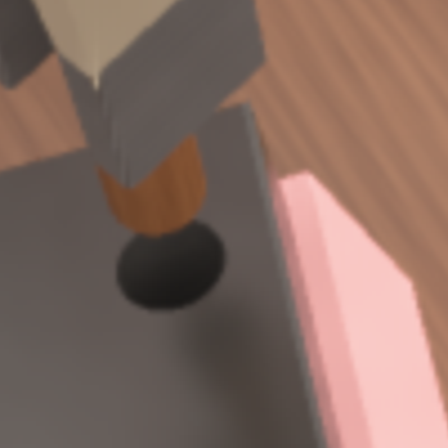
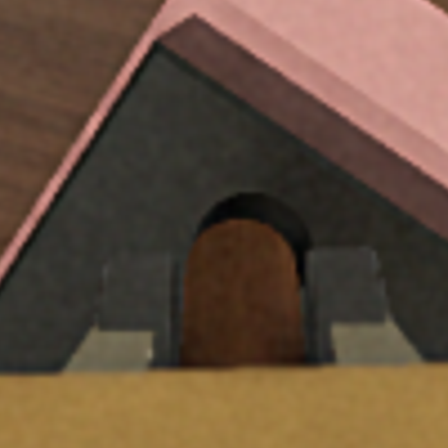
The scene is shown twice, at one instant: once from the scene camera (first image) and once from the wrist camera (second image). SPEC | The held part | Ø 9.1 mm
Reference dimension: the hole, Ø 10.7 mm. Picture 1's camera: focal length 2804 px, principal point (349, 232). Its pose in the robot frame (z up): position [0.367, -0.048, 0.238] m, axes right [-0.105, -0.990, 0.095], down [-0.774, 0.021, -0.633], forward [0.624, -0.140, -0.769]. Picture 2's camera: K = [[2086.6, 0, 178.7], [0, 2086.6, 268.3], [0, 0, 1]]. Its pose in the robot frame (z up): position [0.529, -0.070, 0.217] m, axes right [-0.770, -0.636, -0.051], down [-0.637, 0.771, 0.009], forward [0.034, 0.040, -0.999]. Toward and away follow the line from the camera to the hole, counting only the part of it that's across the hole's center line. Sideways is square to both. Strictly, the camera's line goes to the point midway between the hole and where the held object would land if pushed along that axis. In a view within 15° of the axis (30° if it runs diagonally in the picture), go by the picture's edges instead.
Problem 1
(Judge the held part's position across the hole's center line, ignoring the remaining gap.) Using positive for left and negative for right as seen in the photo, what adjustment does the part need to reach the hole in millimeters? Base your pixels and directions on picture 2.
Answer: +0.9 mm
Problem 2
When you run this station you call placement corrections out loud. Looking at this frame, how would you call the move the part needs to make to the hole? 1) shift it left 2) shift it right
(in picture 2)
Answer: 1
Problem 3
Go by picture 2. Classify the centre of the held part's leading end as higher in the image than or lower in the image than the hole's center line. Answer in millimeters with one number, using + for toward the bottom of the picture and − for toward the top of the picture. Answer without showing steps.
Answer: -1.1
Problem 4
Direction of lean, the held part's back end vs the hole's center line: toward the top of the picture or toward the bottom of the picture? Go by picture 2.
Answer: Down
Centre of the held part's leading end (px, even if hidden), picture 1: (157, 194)
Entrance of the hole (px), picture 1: (170, 264)
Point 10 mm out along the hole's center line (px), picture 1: (143, 201)
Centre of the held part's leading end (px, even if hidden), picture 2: (240, 269)
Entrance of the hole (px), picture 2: (253, 251)
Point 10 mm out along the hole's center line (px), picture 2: (231, 280)
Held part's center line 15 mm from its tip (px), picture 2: (241, 325)
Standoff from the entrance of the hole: 10.7 mm
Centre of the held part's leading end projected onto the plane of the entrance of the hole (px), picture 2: (263, 239)
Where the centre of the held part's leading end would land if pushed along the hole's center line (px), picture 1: (185, 261)
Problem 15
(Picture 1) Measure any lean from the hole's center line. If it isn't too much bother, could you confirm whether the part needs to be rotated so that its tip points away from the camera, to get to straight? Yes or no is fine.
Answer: No
